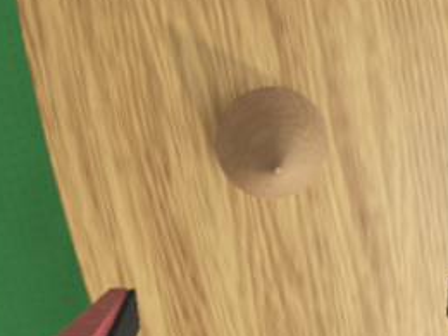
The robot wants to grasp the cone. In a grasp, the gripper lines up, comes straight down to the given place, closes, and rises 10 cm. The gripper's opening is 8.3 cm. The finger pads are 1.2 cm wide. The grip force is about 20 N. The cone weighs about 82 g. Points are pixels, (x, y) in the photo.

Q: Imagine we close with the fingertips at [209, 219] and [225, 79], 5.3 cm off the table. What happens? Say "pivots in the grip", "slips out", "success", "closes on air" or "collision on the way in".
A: closes on air
